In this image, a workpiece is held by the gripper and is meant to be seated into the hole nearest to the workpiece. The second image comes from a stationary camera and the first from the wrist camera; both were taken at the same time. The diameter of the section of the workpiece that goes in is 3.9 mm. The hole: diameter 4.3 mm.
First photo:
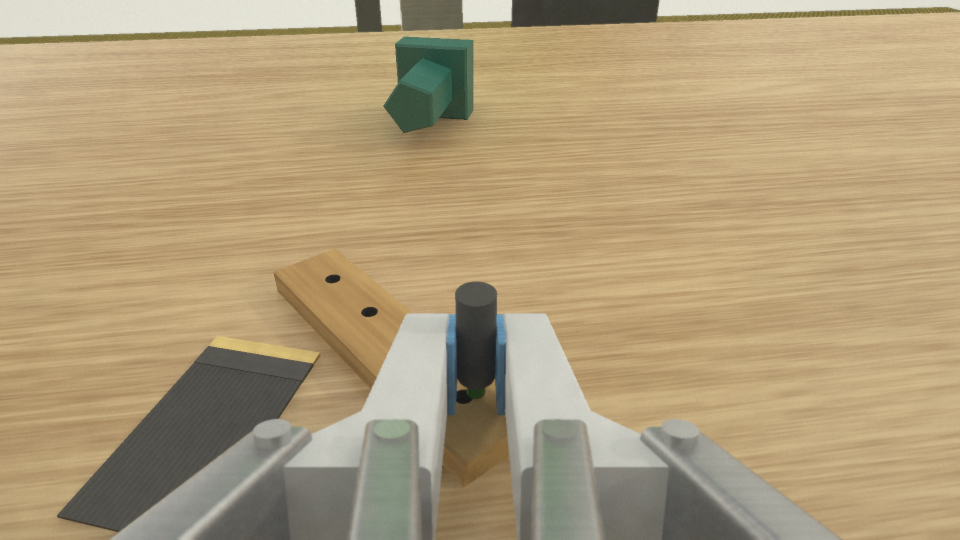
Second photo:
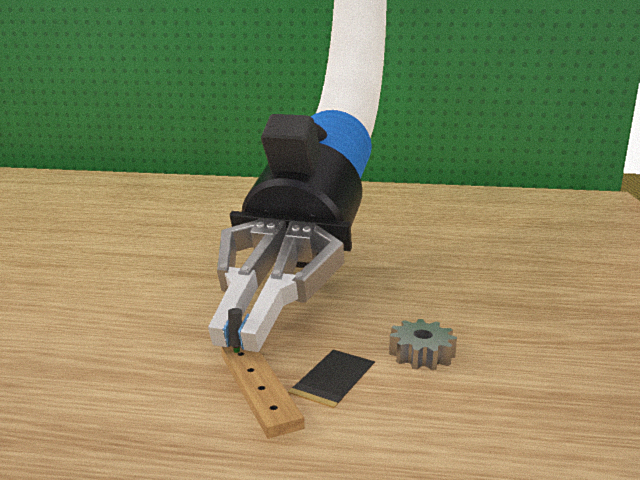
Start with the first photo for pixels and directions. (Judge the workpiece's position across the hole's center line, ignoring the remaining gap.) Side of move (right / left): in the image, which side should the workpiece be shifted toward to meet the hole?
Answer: Left

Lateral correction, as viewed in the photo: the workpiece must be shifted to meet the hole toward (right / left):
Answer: Left

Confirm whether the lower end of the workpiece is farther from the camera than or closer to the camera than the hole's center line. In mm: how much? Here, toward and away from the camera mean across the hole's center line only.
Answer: 0 mm

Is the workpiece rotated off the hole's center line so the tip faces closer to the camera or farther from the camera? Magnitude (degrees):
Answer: 0 degrees
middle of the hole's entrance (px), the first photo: (463, 396)
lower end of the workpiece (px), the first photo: (476, 392)
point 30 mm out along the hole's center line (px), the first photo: (461, 283)
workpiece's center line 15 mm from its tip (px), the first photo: (476, 339)
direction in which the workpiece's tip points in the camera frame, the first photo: [0.00, 0.83, 0.55]
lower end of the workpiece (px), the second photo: (236, 351)
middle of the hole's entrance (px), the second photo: (240, 354)
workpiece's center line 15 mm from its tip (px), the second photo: (235, 328)
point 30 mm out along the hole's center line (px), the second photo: (238, 308)
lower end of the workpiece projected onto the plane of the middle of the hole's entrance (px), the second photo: (236, 353)
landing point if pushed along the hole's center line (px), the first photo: (476, 397)
